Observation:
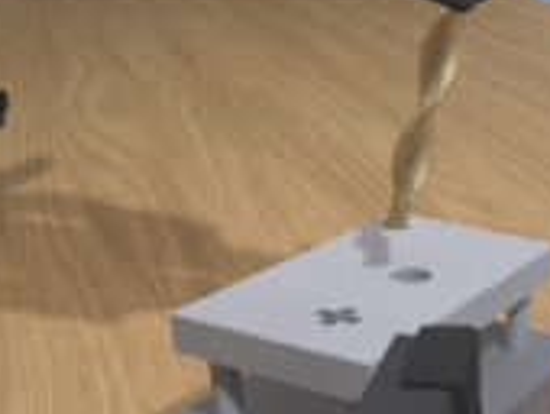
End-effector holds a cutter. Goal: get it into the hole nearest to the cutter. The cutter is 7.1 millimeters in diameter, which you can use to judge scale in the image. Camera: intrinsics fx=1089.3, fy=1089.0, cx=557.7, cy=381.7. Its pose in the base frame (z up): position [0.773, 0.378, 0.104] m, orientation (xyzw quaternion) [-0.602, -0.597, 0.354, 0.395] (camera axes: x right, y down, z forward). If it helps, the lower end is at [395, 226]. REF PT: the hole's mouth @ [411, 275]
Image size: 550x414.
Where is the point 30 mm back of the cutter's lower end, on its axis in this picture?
[440, 59]
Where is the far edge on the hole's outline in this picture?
[411, 268]
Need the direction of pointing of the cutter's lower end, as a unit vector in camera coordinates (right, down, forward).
[-0.31, 0.88, 0.37]
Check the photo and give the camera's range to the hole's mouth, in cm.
20.1 cm
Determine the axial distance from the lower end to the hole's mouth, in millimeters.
9.6 mm
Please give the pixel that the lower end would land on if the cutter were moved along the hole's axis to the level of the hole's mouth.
[396, 277]
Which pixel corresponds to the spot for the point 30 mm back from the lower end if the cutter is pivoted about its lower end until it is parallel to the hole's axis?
[391, 52]
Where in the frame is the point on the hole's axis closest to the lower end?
[410, 224]
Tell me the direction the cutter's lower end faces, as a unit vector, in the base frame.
[0.04, -0.26, -0.96]
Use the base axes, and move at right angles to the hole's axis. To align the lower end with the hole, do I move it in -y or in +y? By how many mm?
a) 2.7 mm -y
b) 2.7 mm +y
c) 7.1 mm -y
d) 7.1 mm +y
b
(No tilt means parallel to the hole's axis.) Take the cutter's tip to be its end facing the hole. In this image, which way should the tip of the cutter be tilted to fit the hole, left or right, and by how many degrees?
Right, 15.4 degrees
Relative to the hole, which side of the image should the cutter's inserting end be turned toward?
Right
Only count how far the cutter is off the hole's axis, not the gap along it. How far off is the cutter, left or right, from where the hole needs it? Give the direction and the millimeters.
2.8 mm left
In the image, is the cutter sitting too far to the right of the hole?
No
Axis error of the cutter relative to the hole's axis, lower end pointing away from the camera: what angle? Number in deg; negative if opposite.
-0.6
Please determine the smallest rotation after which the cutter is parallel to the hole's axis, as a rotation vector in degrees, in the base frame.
[15, 2, 0]
